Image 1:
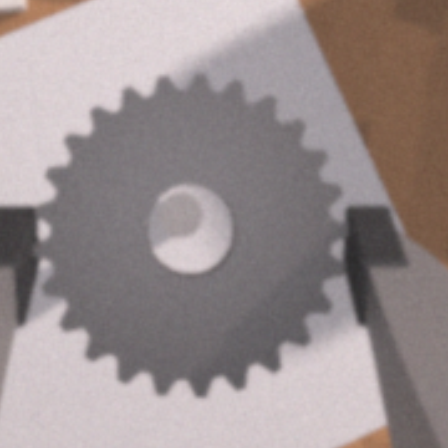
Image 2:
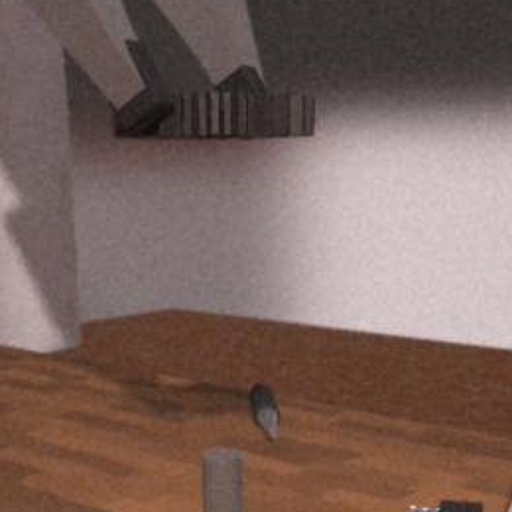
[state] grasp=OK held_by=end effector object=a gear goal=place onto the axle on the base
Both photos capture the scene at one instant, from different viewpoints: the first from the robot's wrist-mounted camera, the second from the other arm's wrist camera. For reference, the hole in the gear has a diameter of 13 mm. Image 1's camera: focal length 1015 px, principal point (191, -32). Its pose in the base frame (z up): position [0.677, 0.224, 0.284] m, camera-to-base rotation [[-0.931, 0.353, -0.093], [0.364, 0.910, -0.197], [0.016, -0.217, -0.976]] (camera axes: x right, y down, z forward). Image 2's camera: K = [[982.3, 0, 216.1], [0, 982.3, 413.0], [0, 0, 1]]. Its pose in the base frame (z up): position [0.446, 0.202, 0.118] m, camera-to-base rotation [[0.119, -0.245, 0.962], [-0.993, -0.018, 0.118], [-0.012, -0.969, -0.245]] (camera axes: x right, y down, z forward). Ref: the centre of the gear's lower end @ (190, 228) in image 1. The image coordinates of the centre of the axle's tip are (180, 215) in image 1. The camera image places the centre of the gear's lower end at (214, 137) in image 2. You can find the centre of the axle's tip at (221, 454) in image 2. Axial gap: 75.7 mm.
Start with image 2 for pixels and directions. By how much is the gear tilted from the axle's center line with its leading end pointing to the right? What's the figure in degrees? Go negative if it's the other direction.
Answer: 0
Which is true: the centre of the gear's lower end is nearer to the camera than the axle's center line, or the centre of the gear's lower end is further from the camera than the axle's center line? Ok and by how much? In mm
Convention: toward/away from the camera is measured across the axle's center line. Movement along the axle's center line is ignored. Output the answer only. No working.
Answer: Nearer, 0.7 mm
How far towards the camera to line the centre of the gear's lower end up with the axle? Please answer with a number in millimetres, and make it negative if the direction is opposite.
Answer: -0.7
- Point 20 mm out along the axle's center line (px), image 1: (181, 217)
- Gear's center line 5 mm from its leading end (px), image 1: (190, 229)
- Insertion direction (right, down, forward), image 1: [-0.02, 0.22, 0.98]
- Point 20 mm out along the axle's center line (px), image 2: (220, 375)
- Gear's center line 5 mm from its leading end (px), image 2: (213, 114)
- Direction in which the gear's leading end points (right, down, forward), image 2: [0.01, 0.97, 0.25]
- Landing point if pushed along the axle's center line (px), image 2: (217, 455)
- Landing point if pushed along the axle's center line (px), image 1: (185, 217)
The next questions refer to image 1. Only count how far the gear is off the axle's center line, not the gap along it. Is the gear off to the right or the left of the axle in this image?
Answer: The right
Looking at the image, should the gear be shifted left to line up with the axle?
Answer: Yes
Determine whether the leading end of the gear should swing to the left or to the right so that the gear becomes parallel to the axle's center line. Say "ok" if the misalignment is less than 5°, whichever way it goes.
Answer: ok
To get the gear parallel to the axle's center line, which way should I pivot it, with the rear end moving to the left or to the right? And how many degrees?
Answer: 0°
